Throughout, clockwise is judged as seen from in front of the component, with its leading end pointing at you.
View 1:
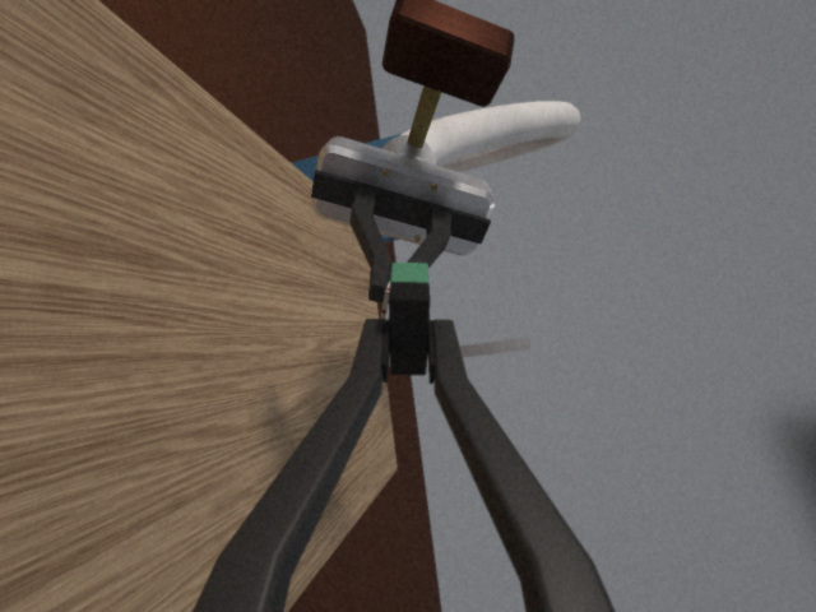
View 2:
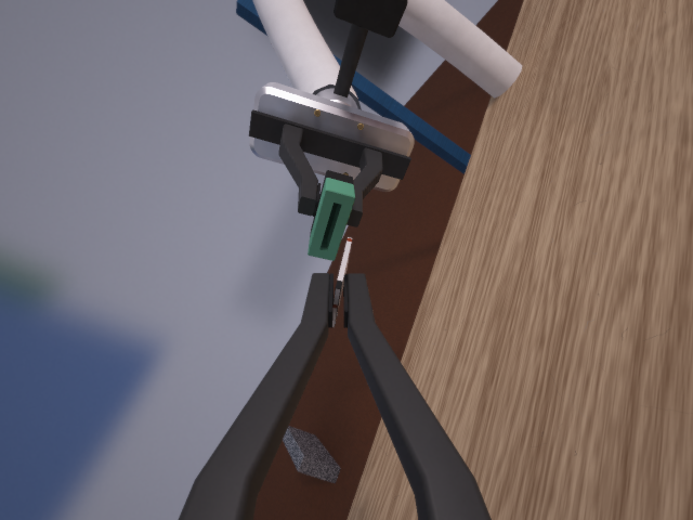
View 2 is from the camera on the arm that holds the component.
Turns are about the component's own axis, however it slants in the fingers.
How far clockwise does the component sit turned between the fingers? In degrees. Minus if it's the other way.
-5.7
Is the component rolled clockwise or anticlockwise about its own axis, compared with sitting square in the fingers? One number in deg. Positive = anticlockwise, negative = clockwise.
5.7
